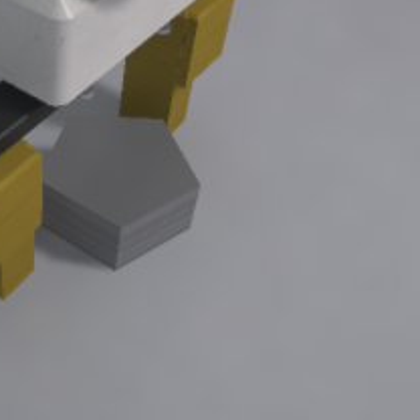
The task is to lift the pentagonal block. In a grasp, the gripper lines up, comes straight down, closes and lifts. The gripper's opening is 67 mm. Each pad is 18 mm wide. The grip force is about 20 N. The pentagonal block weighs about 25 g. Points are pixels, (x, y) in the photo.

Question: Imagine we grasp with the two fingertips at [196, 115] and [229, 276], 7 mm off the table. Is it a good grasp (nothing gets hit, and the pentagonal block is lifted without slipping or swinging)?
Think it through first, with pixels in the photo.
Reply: Way in: clear.
The fingers overlap it by 13 mm from their tips.
They meet a corner or a slope.
That's too steep for friction to hold.
Answer: No
